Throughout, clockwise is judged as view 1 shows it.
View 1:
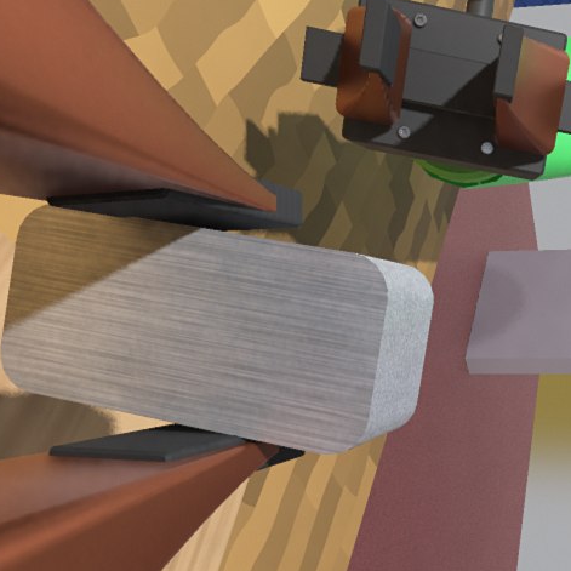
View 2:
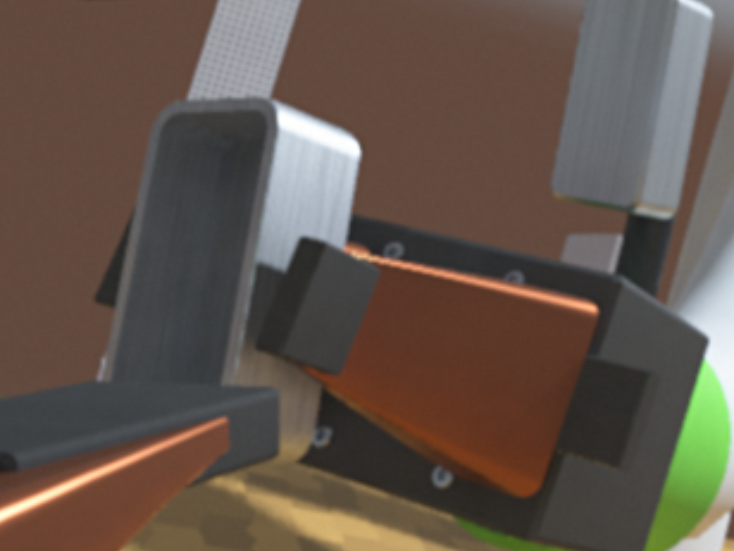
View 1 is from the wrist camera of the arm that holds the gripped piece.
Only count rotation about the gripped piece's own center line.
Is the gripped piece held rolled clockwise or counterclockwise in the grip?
clockwise
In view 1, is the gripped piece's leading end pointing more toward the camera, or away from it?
away
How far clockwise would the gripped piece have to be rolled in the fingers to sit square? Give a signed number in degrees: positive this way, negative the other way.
-10
